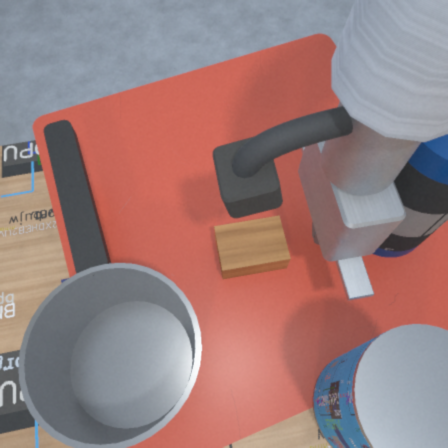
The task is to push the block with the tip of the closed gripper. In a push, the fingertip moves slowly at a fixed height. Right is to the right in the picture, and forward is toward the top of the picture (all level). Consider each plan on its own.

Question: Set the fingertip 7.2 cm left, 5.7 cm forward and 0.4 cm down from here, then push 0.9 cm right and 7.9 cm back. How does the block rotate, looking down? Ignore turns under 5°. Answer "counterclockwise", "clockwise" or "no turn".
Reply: counterclockwise

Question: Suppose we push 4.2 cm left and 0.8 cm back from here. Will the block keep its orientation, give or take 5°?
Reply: Yes

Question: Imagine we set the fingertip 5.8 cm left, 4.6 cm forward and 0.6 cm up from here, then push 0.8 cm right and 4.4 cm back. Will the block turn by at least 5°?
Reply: Yes.
